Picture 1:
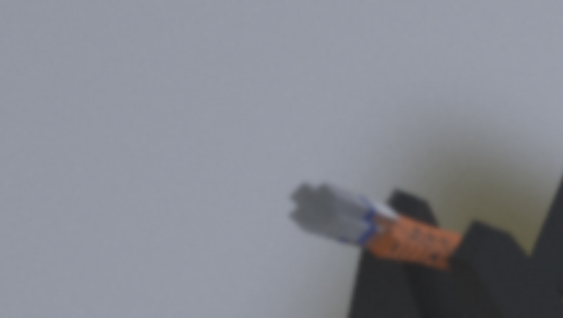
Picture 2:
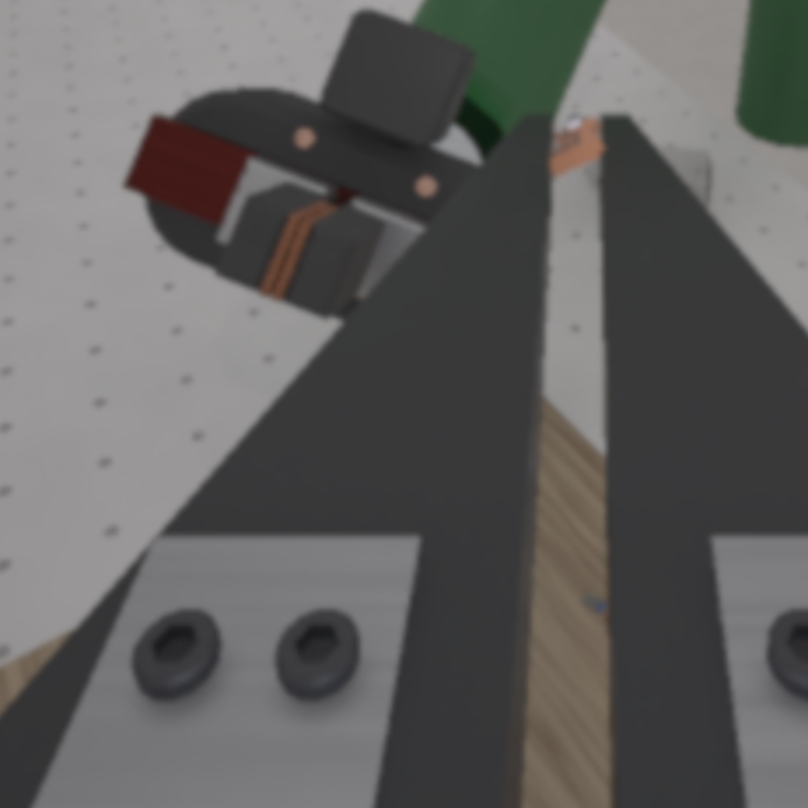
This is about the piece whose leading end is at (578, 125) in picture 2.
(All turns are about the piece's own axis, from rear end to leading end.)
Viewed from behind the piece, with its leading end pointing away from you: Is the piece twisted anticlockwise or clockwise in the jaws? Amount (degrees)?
24 deg anticlockwise
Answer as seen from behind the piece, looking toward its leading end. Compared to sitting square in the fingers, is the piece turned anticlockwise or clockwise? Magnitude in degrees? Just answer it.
24 deg anticlockwise
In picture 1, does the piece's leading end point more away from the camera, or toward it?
toward
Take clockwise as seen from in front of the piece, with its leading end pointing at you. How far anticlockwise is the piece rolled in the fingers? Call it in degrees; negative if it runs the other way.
-24
